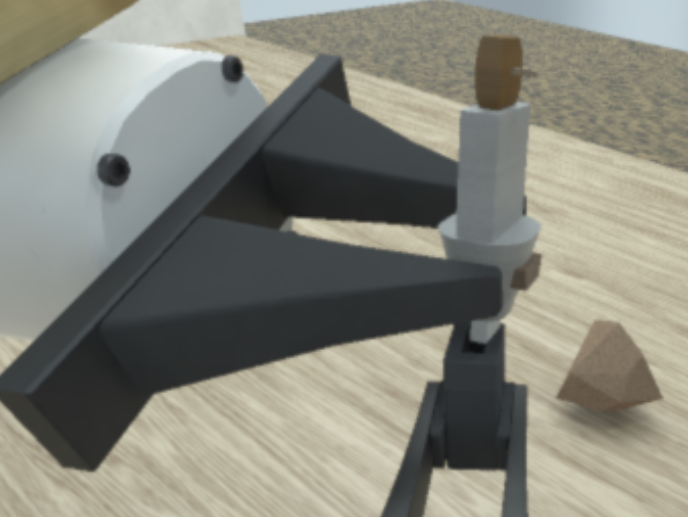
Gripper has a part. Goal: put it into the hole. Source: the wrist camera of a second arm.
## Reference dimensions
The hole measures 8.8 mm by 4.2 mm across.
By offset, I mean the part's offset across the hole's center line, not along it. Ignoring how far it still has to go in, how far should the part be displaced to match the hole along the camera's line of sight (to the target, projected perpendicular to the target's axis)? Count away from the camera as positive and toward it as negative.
-1.7 mm
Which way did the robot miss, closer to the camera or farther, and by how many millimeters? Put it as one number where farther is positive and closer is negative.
+1.7 mm
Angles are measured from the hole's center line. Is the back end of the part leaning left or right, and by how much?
Right, 3°
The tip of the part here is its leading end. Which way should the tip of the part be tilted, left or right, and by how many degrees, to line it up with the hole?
Right, 3 degrees
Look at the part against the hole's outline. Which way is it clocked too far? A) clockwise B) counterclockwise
A
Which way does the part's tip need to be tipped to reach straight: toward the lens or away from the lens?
Away from the lens, by 4°.
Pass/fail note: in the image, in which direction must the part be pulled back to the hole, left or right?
Left
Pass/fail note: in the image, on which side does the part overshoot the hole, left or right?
Right
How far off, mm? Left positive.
-1.9 mm
